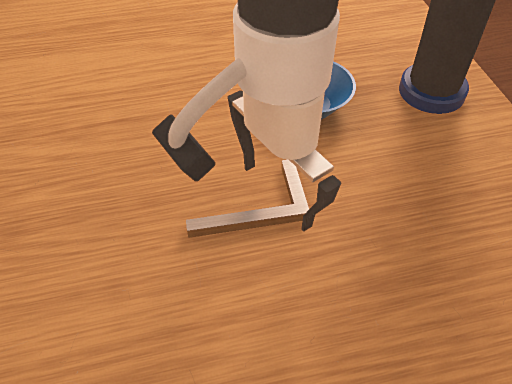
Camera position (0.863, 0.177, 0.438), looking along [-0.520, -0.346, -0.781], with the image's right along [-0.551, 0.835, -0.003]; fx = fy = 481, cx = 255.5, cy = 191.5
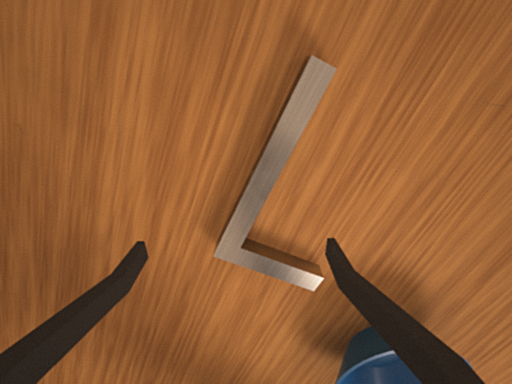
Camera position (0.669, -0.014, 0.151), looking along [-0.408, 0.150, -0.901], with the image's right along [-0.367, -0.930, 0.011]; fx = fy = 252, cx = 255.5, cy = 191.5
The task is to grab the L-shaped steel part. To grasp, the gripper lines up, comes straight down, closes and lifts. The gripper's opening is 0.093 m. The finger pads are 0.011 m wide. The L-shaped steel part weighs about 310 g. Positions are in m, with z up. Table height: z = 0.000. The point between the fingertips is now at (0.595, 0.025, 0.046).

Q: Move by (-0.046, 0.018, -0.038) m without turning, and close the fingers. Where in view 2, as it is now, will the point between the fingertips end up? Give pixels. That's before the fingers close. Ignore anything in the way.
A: (241, 268)

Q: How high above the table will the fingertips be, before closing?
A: 0.008 m

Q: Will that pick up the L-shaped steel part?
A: No.
